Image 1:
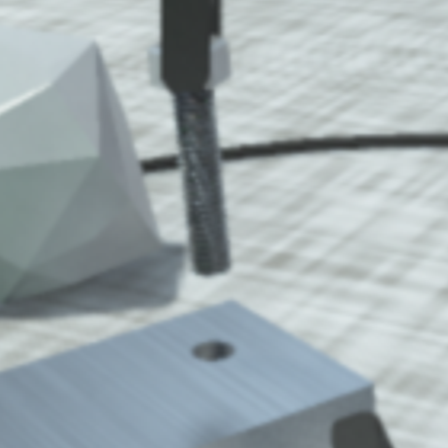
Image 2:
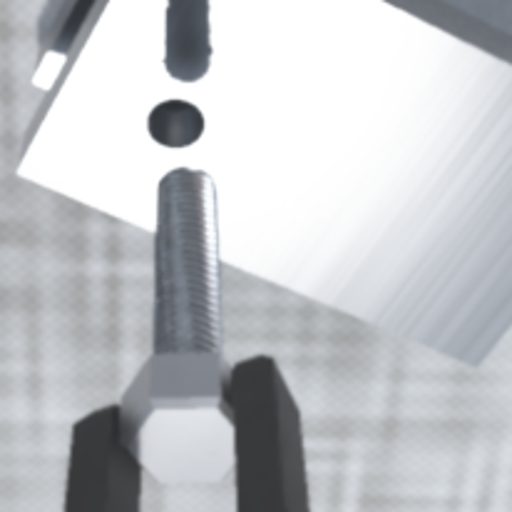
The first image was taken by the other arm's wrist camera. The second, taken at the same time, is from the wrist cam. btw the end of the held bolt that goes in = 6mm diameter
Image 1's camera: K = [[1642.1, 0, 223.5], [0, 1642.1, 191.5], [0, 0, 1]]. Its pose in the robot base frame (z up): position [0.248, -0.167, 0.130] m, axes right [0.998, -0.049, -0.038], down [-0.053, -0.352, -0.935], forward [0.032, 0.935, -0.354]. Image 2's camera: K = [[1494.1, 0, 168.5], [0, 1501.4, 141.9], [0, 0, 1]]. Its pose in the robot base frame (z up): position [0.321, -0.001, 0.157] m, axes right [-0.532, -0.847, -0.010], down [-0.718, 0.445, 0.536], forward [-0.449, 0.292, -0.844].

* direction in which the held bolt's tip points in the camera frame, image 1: [0.10, 0.94, 0.32]
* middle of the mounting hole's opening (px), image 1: [213, 351]
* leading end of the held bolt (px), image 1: [211, 270]
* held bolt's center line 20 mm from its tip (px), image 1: [196, 131]
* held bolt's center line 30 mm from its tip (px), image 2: [187, 424]
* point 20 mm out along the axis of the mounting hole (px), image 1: [207, 219]
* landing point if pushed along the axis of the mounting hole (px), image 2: [186, 115]
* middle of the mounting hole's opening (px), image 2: [175, 123]

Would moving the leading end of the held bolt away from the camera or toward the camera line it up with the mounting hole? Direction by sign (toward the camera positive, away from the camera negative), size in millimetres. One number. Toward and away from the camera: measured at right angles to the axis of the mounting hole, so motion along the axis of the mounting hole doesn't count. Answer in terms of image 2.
-1.0

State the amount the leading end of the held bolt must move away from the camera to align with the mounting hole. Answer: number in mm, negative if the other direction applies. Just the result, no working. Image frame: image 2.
+1.0
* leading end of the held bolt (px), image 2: [186, 187]

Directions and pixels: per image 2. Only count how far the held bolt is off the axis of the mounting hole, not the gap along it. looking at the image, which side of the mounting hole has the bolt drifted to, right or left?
right

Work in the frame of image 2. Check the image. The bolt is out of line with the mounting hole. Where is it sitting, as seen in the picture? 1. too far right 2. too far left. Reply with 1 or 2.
1
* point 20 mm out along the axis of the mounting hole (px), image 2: [174, 240]
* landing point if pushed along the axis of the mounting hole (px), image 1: [215, 355]

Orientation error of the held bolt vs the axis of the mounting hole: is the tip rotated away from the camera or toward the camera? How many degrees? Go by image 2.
toward, 3.8°
